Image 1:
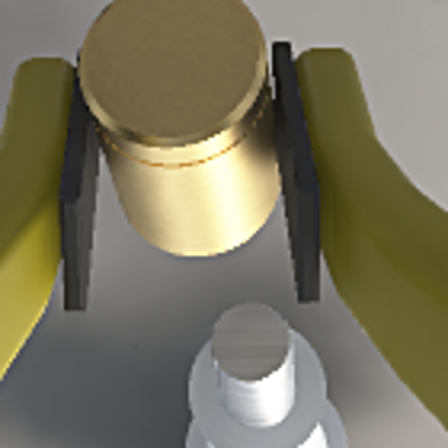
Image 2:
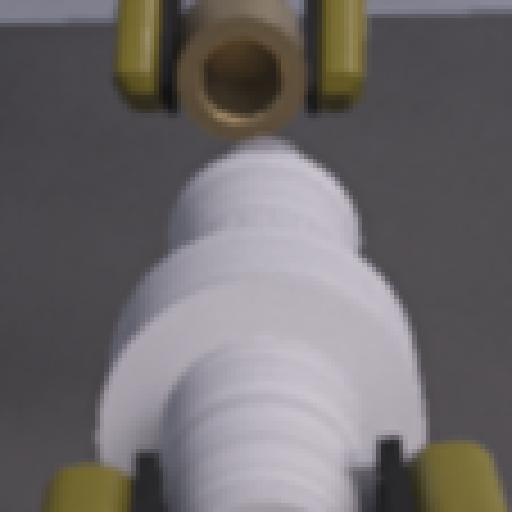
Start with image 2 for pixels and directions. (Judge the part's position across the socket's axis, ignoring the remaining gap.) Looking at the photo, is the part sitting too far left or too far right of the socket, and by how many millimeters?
Too far right, 1.9 mm

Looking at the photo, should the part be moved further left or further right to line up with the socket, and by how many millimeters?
Further left, 1.9 mm

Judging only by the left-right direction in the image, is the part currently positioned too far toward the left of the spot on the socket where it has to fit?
No

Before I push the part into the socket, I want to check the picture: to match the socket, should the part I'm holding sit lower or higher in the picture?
lower

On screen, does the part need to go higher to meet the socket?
No
